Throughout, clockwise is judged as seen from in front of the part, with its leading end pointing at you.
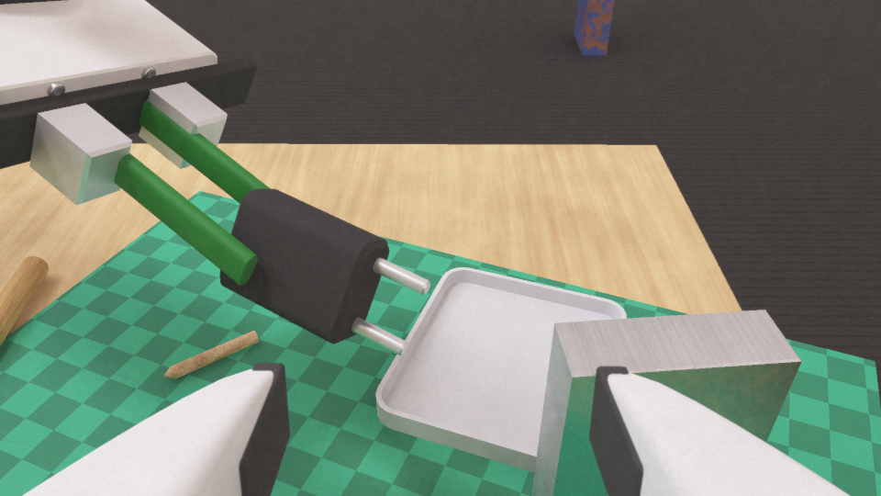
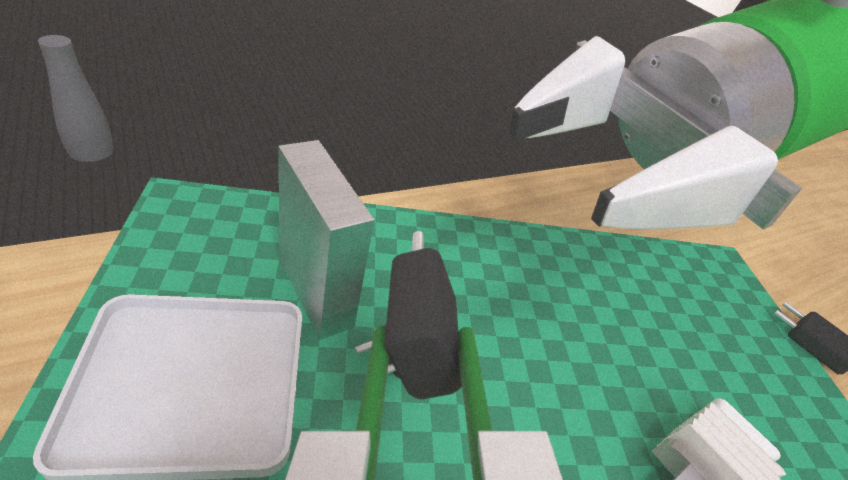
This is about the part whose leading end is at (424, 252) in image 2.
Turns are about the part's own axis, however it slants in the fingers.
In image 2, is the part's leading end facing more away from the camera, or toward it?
Away

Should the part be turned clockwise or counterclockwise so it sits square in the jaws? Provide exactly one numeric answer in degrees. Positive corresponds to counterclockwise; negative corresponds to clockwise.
16.7
